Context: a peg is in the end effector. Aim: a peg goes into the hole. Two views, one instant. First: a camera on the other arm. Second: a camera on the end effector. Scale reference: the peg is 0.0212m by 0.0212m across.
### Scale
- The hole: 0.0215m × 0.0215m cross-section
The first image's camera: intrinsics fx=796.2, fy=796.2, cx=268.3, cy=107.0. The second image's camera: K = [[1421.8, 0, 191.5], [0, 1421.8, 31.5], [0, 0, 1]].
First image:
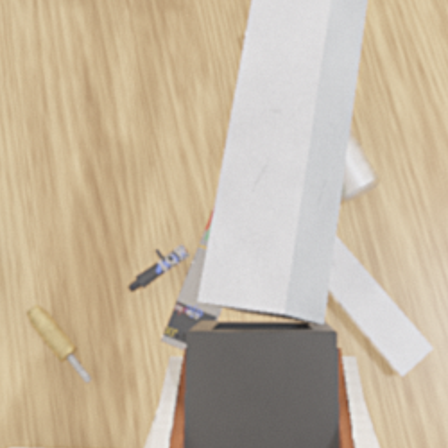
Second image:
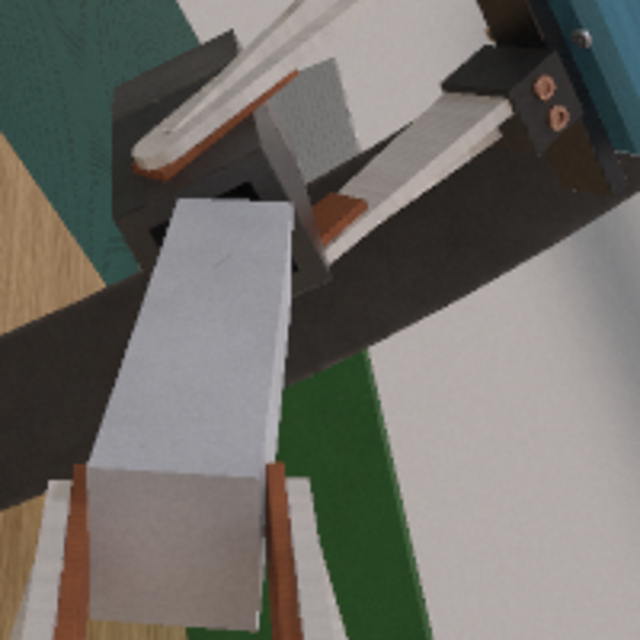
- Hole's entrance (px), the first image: (262, 325)
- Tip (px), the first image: (262, 313)
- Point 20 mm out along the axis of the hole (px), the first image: (262, 235)
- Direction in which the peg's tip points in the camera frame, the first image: [-0.16, 0.94, -0.29]
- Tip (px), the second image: (234, 253)
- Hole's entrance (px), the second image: (224, 250)
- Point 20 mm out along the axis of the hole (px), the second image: (232, 303)
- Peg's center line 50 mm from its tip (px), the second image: (208, 378)
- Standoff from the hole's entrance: 2.8 mm
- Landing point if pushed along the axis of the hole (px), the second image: (233, 246)
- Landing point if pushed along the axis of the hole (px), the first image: (262, 326)
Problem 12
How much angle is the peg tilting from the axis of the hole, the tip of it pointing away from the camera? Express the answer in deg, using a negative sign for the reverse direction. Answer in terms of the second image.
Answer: +6.9
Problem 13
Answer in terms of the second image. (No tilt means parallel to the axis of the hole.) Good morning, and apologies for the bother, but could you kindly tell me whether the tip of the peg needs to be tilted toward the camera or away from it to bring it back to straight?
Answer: Toward
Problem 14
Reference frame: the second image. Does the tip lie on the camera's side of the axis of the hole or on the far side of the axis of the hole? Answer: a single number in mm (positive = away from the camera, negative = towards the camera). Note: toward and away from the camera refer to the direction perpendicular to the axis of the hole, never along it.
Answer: -0.5
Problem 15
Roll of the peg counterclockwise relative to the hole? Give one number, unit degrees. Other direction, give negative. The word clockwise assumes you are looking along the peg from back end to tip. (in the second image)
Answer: -27.1
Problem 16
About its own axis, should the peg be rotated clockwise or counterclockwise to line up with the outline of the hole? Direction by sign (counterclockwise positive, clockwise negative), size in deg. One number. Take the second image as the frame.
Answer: +27.1
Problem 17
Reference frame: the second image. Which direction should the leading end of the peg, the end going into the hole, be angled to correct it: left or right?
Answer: left
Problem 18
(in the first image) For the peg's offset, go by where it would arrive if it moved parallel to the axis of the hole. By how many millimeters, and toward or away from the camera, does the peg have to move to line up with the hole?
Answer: 1.9 mm away from the camera.
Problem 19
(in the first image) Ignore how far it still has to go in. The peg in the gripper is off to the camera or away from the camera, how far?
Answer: To the camera, 1.9 mm.
